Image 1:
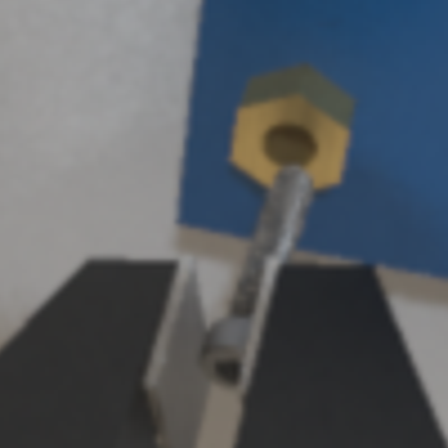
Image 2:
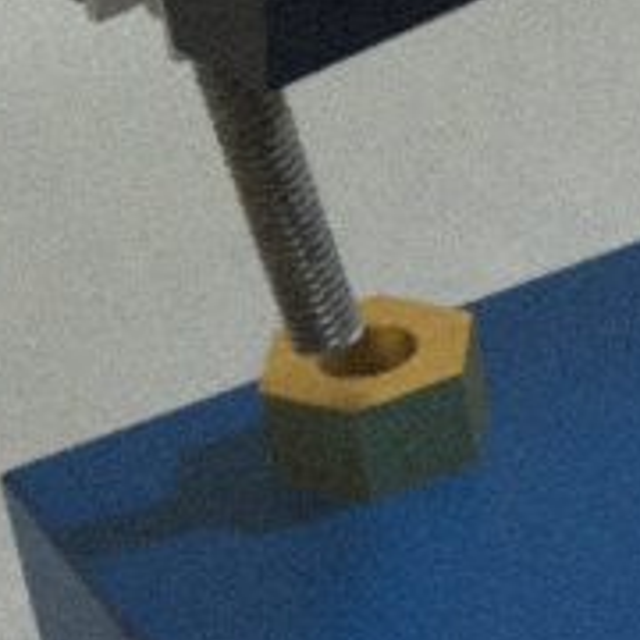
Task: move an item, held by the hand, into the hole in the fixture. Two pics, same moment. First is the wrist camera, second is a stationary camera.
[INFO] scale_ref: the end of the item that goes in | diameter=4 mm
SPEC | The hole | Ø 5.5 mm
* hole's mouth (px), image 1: (289, 146)
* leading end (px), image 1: (294, 181)
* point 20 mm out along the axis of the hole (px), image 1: (252, 288)
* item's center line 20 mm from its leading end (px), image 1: (242, 341)
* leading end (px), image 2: (327, 338)
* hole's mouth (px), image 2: (366, 351)
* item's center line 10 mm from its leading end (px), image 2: (268, 168)
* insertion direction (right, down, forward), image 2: [0.16, 0.83, 0.53]
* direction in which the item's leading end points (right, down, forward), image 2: [0.28, 0.81, 0.51]
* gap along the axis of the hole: 2.2 mm
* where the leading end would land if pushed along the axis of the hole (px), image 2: (335, 375)
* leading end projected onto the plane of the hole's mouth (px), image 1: (297, 167)

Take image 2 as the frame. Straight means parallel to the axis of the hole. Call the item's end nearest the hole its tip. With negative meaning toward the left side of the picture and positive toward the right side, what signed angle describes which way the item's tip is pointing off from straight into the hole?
+6.9°

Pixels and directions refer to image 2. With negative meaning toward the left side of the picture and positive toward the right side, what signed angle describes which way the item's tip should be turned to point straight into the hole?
-6.9°

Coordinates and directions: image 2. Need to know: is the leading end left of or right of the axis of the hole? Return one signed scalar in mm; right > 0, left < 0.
-1.8

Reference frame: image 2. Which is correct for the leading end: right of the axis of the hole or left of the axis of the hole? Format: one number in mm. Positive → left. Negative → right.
1.8

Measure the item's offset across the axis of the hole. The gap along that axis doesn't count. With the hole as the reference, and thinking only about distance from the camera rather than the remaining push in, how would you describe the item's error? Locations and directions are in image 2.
Closer to the camera than the target

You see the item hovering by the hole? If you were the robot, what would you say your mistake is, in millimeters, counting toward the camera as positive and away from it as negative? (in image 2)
+1.8 mm

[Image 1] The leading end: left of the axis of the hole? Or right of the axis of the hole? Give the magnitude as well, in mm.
right, 1.3 mm

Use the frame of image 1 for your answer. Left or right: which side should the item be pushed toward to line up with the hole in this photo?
left

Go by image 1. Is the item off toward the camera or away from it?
away

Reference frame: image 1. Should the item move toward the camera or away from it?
toward
